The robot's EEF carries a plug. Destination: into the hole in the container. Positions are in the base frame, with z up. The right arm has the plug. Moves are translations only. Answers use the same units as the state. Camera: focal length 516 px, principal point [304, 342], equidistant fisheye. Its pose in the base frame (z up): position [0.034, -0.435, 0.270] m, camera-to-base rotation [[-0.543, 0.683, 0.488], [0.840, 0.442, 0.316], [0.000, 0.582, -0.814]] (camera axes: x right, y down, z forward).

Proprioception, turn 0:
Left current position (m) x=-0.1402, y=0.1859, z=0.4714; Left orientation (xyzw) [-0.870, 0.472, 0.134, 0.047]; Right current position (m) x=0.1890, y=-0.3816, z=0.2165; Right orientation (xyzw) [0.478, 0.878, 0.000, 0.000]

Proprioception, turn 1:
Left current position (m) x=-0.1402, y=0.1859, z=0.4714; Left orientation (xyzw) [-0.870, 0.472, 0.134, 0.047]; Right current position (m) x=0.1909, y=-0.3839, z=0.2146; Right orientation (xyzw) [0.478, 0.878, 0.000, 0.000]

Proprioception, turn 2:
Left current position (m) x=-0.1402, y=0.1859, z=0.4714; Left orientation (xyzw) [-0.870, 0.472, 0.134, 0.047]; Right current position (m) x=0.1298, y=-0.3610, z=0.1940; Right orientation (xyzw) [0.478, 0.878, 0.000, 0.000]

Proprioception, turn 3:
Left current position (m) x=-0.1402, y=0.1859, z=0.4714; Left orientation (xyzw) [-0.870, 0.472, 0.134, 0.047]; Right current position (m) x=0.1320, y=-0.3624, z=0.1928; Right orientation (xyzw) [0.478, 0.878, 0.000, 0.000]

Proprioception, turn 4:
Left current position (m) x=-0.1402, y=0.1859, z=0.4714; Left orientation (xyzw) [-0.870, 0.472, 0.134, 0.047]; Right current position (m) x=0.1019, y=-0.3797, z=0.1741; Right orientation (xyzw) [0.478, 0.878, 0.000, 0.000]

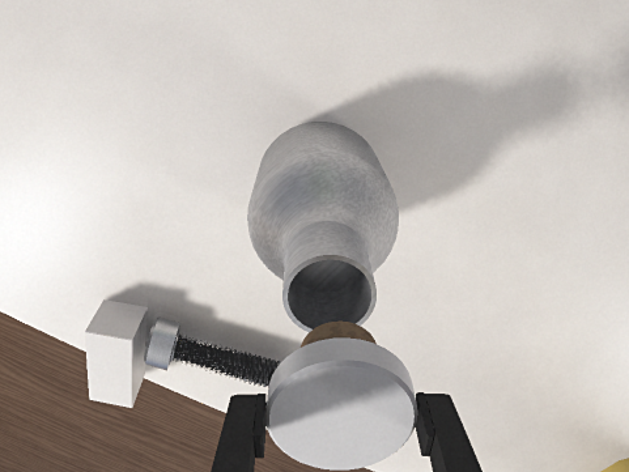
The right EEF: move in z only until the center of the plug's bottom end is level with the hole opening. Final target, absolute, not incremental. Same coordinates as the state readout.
x=0.1019, y=-0.3797, z=0.1462
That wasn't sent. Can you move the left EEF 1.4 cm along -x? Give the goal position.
x=-0.1542, y=0.1859, z=0.4714
